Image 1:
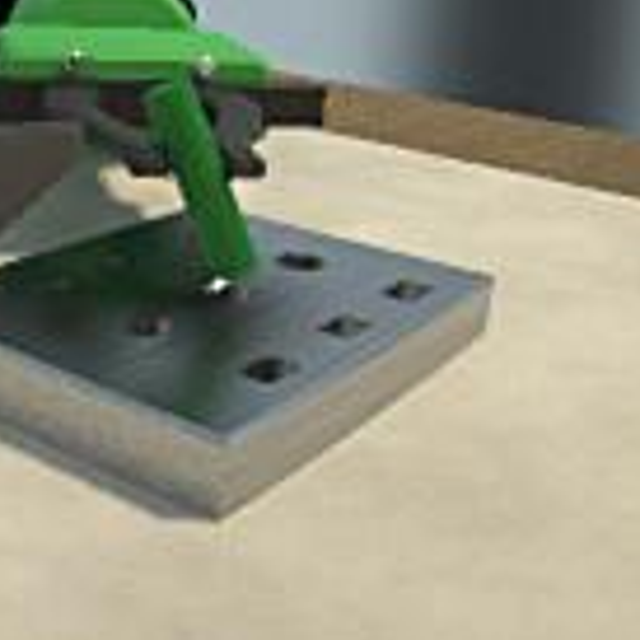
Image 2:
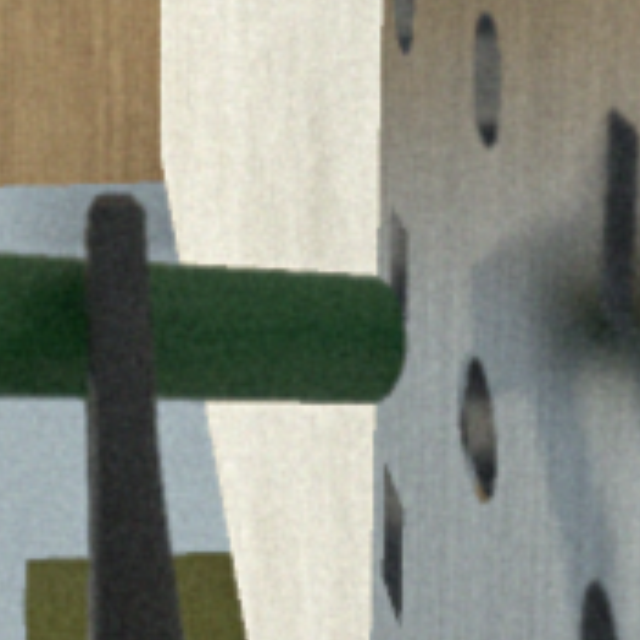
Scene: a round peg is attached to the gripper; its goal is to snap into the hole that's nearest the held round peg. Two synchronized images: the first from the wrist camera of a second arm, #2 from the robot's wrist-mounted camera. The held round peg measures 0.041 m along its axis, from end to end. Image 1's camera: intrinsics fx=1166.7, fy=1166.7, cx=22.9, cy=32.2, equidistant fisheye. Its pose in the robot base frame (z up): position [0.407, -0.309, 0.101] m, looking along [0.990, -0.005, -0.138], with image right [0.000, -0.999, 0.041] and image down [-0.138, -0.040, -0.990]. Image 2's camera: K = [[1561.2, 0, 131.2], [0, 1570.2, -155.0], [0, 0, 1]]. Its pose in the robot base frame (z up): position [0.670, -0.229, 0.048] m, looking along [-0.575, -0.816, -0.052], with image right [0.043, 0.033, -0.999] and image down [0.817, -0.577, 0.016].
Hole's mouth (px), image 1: (231, 292)
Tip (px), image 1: (237, 270)
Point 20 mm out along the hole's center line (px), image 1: (239, 202)
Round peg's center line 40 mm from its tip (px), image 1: (166, 91)
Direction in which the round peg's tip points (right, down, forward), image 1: [0.38, 0.92, 0.05]
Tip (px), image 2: (373, 338)
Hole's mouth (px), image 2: (476, 426)
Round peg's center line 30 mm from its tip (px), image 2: (39, 325)
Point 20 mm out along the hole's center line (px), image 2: (227, 435)
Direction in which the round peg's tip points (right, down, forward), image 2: [0.88, 0.17, 0.43]
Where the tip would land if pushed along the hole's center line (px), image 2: (463, 336)
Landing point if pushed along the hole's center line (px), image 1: (234, 303)

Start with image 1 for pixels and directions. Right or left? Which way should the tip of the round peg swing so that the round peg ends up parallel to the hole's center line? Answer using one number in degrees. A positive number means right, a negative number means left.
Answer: -25

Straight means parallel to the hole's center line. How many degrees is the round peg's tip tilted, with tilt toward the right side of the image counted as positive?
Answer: 25°

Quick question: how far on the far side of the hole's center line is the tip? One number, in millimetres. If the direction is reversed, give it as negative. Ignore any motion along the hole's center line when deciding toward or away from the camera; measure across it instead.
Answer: -7.0

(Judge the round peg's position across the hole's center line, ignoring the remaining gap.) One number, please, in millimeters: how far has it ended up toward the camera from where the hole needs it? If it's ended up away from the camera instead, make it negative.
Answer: +7.0 mm

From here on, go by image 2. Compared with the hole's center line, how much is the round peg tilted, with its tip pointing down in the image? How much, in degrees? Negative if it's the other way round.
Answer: +3

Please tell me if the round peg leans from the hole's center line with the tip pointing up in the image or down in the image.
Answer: Down

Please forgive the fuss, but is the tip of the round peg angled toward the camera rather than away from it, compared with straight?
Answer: No

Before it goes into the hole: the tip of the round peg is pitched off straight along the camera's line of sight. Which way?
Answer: Away from the lens
